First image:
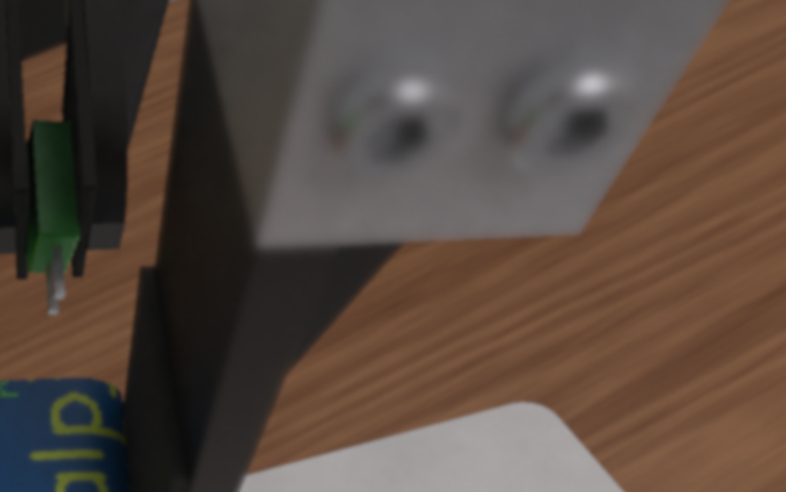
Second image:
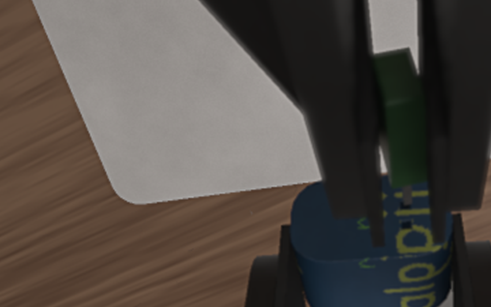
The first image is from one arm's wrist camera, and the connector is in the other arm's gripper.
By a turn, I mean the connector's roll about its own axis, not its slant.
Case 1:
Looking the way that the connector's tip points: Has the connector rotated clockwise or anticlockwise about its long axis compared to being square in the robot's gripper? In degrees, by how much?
10° anticlockwise
